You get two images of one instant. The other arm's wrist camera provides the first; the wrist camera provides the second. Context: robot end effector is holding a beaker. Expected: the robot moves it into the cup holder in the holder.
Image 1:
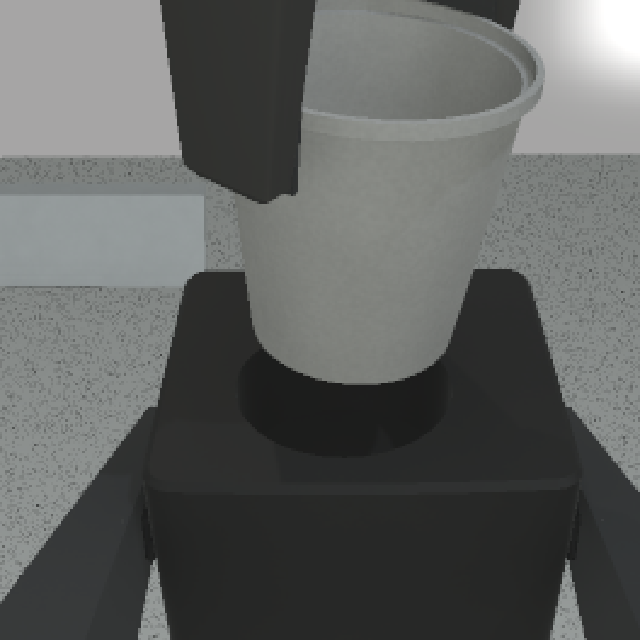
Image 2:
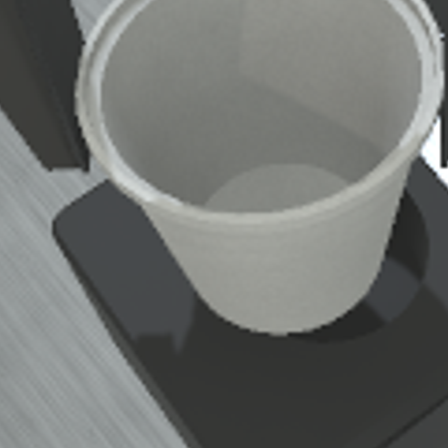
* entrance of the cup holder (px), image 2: (326, 247)
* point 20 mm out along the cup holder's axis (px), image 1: (343, 264)
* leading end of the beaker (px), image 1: (352, 320)
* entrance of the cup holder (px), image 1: (343, 385)
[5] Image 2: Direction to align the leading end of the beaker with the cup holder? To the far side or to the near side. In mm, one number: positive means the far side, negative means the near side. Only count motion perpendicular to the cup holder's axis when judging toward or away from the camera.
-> +1.9
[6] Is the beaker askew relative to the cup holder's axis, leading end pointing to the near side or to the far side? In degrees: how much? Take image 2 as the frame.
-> 4.5° to the near side
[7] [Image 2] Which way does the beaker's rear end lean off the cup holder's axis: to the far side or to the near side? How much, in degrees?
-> 4.5° to the far side
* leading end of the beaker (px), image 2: (284, 244)
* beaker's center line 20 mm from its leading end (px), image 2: (272, 167)
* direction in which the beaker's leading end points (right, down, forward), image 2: [0.00, 0.33, 0.94]
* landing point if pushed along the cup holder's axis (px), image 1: (352, 359)
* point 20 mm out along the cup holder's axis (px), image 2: (321, 183)
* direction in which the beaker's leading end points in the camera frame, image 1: [-0.07, 0.88, 0.46]
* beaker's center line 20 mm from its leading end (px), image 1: (362, 198)
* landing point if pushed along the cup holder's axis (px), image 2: (287, 263)
